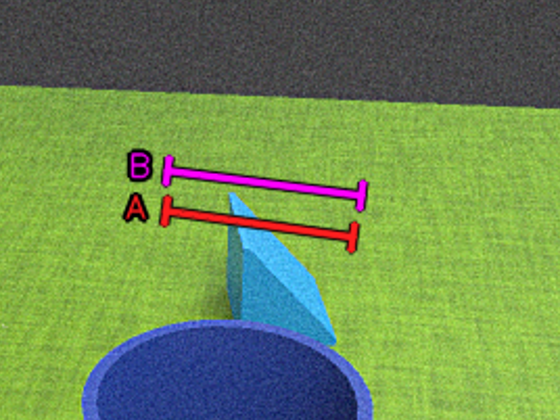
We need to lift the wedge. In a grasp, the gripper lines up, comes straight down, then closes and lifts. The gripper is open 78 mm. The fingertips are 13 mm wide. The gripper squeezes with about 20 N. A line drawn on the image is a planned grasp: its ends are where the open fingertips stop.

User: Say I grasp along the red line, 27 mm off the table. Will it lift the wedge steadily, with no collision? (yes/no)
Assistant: no
